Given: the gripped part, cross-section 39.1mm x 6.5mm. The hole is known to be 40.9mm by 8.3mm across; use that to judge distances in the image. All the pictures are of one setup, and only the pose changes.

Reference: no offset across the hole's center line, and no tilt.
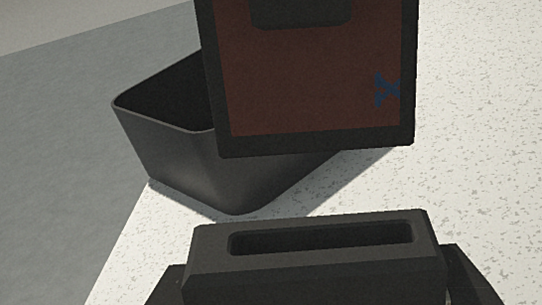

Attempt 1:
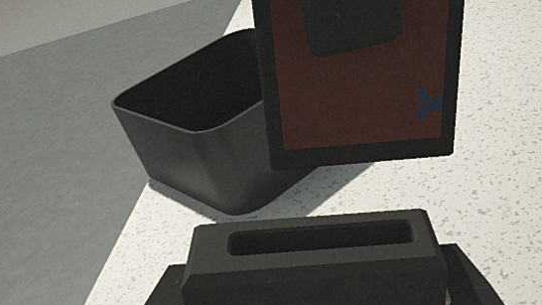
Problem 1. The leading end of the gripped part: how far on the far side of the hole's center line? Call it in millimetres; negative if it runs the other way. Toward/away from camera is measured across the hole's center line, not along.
5.9

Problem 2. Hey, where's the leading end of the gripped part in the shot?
[361, 157]

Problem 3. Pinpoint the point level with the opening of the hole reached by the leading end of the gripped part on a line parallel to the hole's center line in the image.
[362, 220]

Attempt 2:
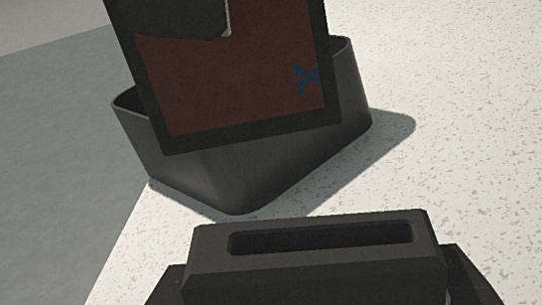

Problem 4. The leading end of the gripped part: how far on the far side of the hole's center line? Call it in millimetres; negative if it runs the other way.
11.2

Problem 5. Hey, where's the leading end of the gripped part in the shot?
[252, 133]

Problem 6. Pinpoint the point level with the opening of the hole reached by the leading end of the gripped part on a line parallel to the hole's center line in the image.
[263, 215]

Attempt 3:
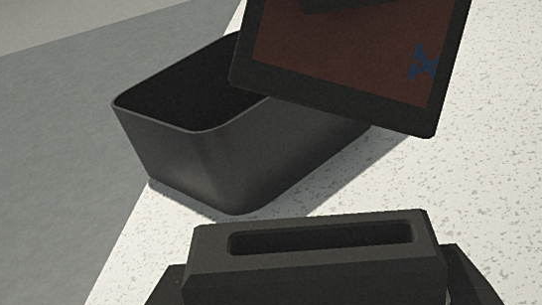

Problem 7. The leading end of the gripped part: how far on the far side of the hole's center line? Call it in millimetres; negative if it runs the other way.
-6.3

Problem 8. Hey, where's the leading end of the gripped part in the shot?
[331, 112]

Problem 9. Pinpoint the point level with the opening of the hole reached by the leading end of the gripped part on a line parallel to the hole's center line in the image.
[337, 252]

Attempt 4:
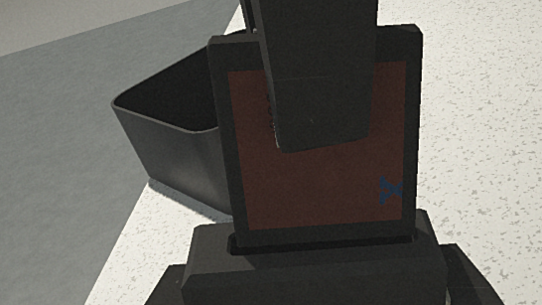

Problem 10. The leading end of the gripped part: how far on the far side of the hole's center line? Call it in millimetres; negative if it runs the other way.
0.0

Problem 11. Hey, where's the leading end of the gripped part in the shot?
[325, 235]

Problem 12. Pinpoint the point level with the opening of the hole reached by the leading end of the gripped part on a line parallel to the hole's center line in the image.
[326, 236]

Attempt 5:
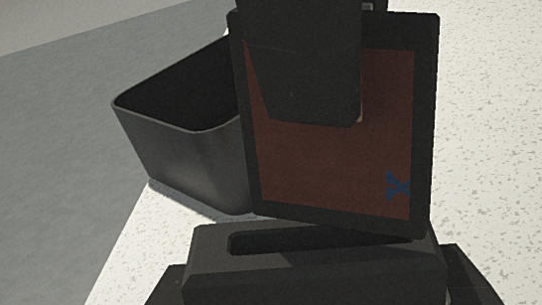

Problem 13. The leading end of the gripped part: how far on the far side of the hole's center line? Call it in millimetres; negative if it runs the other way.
0.1

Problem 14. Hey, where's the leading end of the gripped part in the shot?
[338, 221]

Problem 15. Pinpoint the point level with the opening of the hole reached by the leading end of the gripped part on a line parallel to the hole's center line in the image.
[339, 235]

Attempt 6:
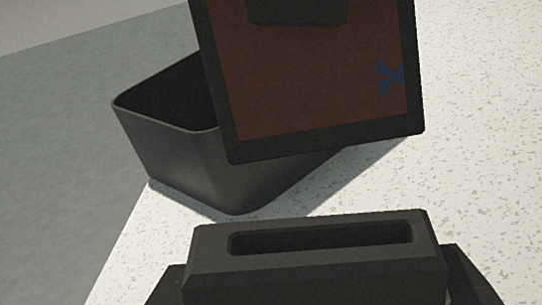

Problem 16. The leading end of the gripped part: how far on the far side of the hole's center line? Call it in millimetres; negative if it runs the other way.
-2.0

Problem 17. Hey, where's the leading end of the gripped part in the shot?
[326, 145]

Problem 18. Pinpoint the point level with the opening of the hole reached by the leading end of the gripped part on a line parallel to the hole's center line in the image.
[331, 241]

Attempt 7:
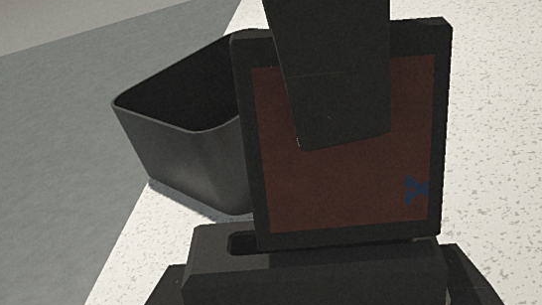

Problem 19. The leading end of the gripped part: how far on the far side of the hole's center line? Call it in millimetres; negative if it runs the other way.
-3.6

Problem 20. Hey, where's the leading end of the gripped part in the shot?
[348, 237]

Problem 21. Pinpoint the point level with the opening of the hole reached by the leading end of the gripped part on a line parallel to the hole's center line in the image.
[348, 245]
